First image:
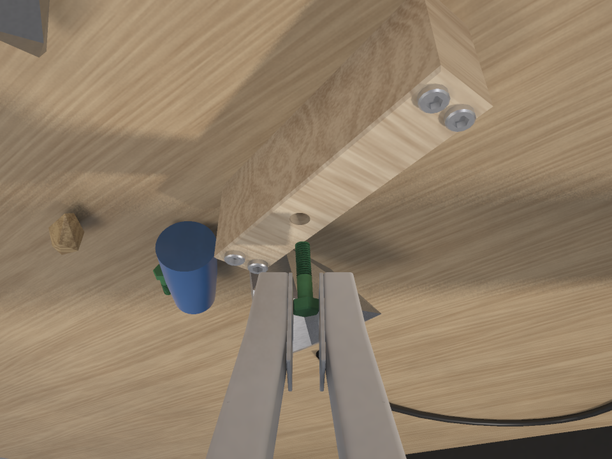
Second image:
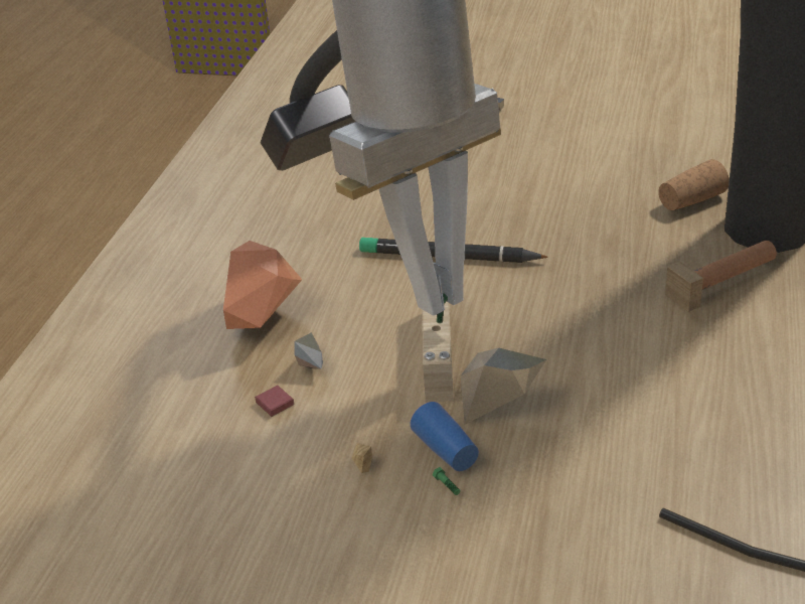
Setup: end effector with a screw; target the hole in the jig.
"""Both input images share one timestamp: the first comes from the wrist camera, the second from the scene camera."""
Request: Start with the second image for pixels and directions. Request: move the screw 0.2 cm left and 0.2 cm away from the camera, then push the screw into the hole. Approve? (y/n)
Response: No. Swing the screw's rear end 6° left and 3° away from the camera, pivoting on its tip. Then make that move, and push it straight in.
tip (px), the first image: (302, 244)
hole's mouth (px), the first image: (299, 219)
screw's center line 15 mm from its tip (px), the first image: (305, 298)
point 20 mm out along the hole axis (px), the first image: (299, 285)
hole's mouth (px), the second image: (436, 328)
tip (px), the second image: (439, 321)
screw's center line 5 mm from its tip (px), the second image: (440, 314)
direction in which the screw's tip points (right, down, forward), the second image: [-0.04, 0.78, 0.63]
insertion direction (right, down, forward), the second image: [0.06, 0.80, 0.59]
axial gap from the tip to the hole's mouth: 0.6 cm
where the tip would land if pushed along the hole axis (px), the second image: (440, 330)
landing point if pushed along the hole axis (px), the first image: (302, 224)
